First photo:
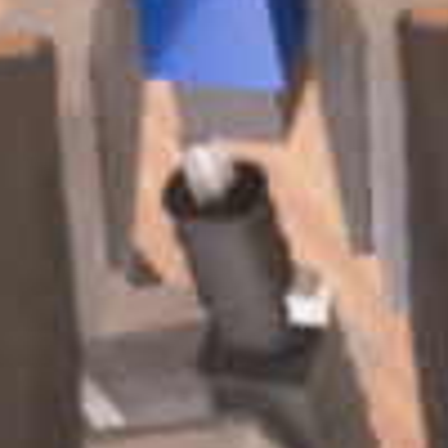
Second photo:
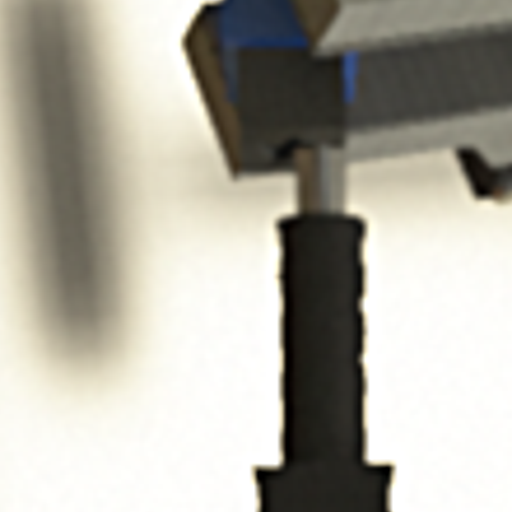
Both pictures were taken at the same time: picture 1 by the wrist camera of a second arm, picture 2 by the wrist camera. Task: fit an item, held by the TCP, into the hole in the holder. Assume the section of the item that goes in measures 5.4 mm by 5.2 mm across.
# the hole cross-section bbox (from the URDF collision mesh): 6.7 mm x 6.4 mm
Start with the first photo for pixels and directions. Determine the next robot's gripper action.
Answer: Tilt the item's tail end 5 deg left, pivoting on its tip. Roll it 2 deg clockwise, as seen from its tail end. Shift the item 7 mm right. Then push it straight in.
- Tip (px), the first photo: (194,135)
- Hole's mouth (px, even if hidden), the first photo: (248,104)
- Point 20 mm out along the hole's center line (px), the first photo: (275,229)
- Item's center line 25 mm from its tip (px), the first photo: (248,284)
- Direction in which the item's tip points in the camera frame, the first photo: [-0.23, -0.82, -0.53]
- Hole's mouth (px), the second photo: (292,152)
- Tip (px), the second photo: (320,152)
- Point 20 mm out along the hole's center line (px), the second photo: (299,328)
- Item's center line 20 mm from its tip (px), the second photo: (322,340)
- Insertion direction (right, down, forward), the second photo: [-0.04, -0.98, 0.17]
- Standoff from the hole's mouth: 3 mm
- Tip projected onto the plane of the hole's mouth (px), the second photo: (319,127)
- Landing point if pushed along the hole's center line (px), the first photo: (190,117)
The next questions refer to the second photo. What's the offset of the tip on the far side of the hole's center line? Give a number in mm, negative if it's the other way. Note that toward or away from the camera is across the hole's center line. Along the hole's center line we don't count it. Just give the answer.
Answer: -6
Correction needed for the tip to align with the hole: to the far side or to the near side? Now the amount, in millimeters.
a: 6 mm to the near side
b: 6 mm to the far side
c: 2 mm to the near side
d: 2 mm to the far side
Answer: b
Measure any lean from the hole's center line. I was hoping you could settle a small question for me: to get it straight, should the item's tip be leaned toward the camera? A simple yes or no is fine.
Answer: No
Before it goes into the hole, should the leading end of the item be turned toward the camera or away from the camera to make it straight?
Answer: away
